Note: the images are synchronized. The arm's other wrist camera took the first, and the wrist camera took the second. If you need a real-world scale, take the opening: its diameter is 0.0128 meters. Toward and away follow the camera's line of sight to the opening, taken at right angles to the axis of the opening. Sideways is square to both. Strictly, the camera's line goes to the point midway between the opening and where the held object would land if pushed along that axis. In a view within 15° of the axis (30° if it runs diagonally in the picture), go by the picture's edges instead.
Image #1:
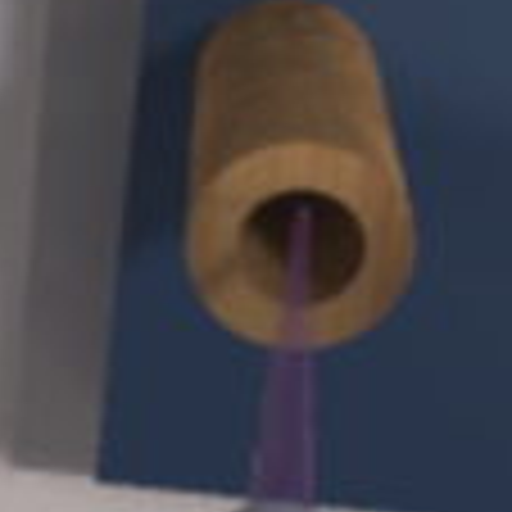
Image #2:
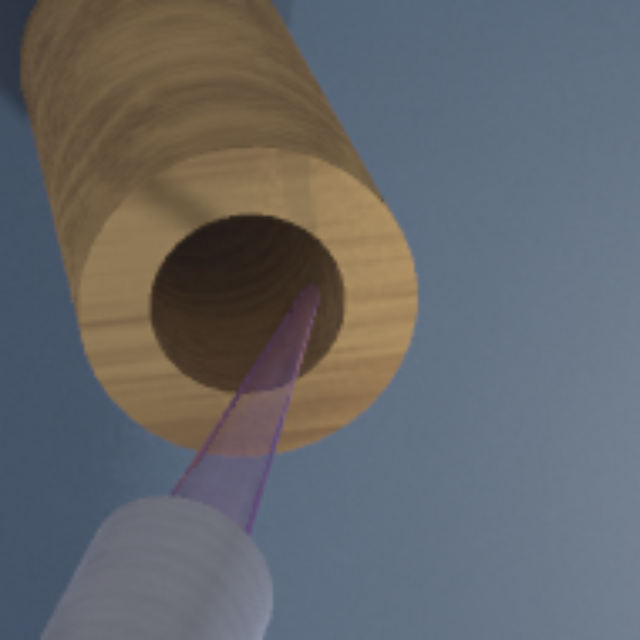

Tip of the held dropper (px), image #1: (301, 210)
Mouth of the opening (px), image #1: (300, 248)
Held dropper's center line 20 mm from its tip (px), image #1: (290, 373)
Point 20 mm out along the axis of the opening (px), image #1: (309, 349)
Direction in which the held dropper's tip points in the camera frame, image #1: [0.08, -0.71, 0.70]
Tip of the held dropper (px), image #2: (312, 292)
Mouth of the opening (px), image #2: (247, 304)
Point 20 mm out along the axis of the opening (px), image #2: (305, 453)
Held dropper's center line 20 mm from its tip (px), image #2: (247, 432)
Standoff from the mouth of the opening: 0.3 mm
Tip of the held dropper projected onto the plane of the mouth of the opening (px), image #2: (311, 290)
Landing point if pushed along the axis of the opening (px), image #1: (301, 208)
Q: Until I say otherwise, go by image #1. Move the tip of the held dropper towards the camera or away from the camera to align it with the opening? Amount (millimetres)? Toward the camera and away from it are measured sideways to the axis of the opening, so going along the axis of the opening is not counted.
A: 4.2 mm away
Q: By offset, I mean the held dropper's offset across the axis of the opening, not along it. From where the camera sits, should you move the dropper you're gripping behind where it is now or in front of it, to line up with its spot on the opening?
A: Behind
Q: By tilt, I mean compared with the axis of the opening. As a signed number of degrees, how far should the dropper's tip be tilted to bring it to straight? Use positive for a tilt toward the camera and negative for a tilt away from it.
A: -20°
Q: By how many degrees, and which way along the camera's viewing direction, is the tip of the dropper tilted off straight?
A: 20° toward the camera
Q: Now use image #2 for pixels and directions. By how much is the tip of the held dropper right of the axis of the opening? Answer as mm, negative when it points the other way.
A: 4.2
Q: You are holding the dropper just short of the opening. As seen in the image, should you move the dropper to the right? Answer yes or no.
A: No
